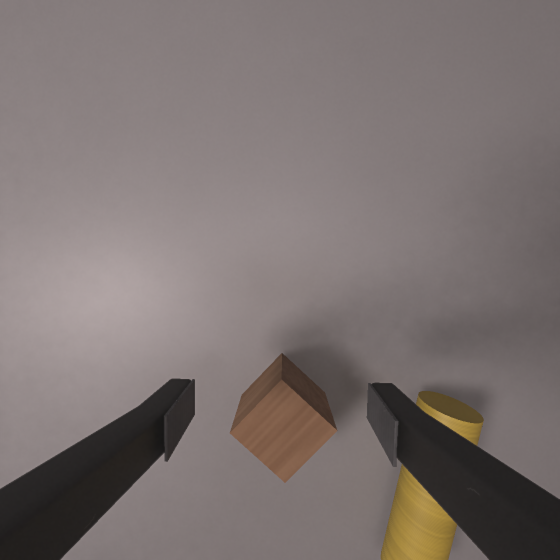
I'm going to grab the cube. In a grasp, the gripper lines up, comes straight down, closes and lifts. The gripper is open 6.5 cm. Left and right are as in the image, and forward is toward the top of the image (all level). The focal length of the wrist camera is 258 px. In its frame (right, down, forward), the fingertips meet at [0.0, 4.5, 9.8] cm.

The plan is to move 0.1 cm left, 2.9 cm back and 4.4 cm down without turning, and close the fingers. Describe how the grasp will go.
It's held firmly, and lifts cleanly.

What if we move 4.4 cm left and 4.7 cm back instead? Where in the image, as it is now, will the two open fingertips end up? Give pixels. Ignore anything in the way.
[85, 510] and [250, 515]

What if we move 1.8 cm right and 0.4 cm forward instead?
[243, 386] and [416, 390]
